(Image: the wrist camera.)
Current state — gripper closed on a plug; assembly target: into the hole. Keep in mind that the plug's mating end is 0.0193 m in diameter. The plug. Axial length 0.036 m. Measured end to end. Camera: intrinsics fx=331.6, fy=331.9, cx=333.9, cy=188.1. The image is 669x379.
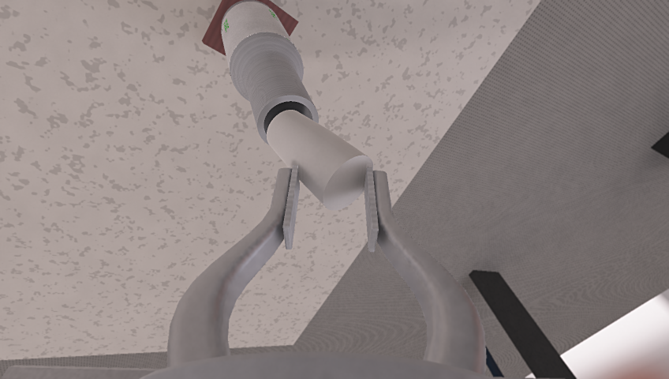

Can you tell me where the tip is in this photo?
[285, 130]
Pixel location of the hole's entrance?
[288, 123]
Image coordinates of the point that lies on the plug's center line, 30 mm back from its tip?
[337, 174]
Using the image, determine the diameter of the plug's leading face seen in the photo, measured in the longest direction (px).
44 px
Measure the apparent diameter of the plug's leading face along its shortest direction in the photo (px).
32 px
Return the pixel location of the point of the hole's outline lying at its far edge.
[295, 142]
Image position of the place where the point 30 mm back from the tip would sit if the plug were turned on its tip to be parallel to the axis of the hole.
[306, 184]
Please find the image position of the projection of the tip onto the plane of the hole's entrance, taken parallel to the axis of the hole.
[280, 117]
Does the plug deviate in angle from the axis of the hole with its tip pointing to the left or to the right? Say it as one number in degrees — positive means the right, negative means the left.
-20
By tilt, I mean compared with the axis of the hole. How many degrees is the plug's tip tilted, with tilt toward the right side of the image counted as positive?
-20°
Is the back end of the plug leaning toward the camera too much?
No
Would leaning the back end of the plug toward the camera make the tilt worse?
No
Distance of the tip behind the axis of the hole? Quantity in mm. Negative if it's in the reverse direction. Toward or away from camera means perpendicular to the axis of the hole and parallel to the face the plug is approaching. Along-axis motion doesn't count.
-4
